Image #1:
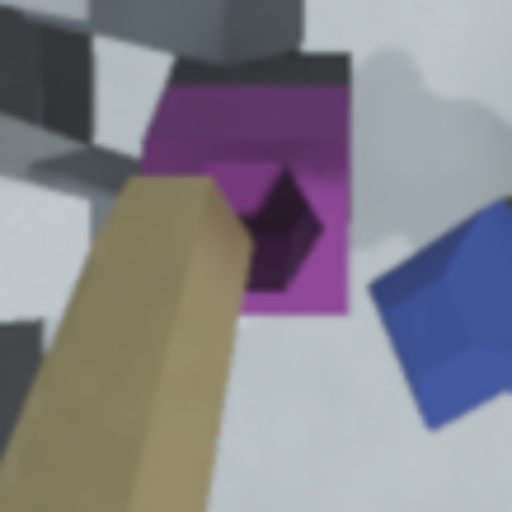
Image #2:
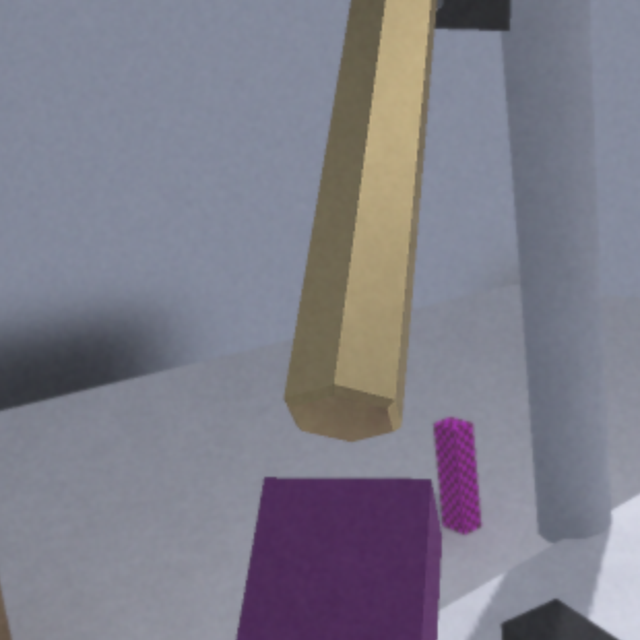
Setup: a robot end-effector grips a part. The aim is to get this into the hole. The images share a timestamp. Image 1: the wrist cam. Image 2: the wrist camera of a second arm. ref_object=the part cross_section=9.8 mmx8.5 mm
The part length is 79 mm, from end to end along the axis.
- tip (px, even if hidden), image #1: x=172, y=239
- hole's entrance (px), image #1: x=246, y=228
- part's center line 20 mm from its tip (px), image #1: x=134, y=371
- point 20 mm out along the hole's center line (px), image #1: x=224, y=351
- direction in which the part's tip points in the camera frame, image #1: [-0.03, -0.12, 0.99]
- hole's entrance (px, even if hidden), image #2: x=360, y=509
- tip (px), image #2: x=343, y=420
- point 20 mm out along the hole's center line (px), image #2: x=383, y=298
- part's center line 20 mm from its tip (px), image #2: x=368, y=220
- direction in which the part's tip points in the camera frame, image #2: [0.00, 0.84, -0.54]
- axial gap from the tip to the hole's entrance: 5.7 mm
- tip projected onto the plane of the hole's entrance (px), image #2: x=334, y=490
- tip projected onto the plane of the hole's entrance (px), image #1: x=181, y=208

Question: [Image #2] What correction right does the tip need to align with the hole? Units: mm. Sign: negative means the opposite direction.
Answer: 2.1

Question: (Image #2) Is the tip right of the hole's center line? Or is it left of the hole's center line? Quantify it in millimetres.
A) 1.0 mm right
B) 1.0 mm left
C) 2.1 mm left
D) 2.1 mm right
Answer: C

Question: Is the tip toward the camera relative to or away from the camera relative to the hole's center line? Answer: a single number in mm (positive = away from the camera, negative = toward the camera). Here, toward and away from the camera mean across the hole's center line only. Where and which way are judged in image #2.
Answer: -3.9

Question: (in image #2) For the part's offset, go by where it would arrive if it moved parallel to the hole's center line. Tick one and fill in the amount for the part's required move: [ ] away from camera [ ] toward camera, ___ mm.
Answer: Away from camera, 3.9 mm

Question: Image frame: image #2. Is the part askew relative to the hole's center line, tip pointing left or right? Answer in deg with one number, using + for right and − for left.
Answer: 0
